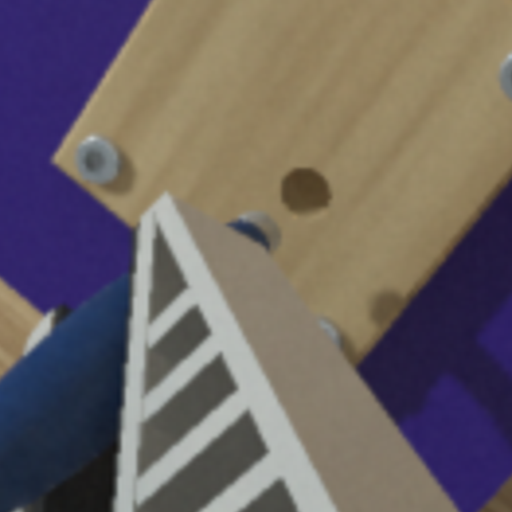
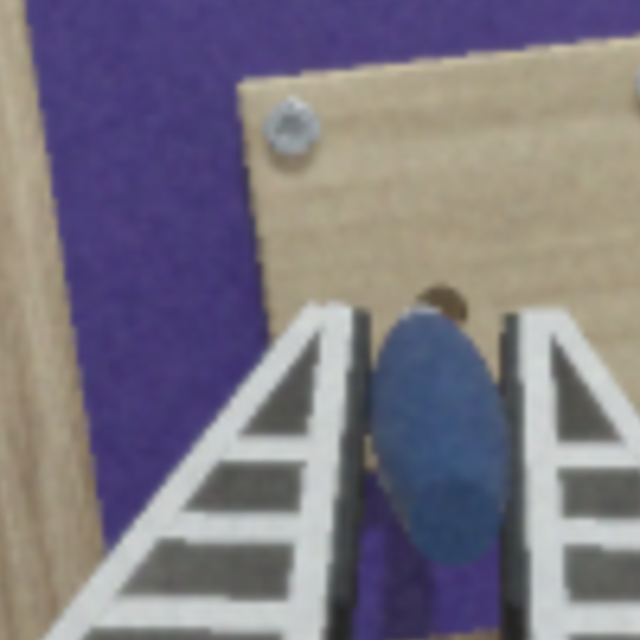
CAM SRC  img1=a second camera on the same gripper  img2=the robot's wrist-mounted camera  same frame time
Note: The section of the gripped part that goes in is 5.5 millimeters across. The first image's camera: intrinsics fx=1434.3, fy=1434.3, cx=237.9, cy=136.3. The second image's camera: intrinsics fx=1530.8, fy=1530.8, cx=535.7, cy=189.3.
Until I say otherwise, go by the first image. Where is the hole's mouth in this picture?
(305, 193)
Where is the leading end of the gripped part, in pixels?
(258, 233)
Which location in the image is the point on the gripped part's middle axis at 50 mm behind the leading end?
(45, 418)
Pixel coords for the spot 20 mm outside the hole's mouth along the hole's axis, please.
(242, 248)
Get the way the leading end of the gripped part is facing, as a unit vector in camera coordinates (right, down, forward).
[0.36, -0.24, 0.90]
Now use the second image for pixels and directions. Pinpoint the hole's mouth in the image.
(440, 313)
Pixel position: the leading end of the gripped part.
(420, 329)
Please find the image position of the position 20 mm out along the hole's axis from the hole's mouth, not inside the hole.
(445, 349)
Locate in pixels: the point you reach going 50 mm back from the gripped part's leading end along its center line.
(444, 460)
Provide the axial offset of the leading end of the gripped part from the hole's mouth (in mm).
10.8 mm
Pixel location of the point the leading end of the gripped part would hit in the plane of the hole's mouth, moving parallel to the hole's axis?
(419, 311)
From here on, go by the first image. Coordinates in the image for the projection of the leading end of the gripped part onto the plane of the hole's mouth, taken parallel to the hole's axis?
(291, 205)
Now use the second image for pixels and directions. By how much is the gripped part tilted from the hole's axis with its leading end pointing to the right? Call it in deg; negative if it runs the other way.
-1
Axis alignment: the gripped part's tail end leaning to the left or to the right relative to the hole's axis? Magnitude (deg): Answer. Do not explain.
Right, 1°
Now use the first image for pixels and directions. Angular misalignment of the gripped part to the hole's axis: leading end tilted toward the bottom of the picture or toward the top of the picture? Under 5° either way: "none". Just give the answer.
none
